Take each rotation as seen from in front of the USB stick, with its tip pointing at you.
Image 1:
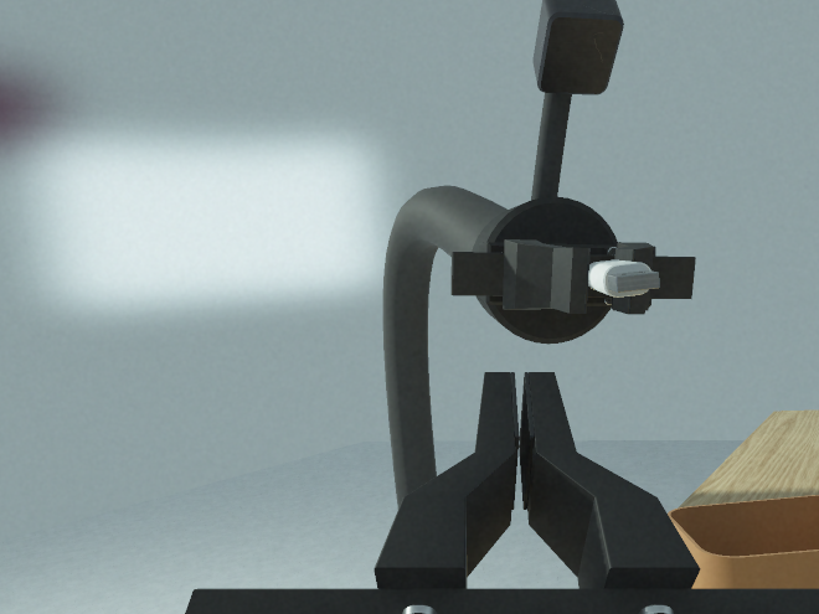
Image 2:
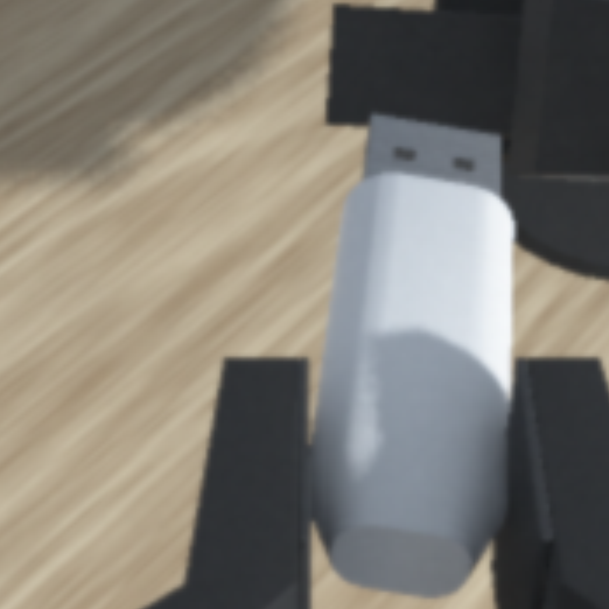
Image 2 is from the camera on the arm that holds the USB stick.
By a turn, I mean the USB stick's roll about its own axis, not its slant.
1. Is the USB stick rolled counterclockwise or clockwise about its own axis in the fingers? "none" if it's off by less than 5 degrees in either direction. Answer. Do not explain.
counterclockwise
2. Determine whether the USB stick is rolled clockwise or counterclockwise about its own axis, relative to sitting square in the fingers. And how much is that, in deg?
8 degrees counterclockwise
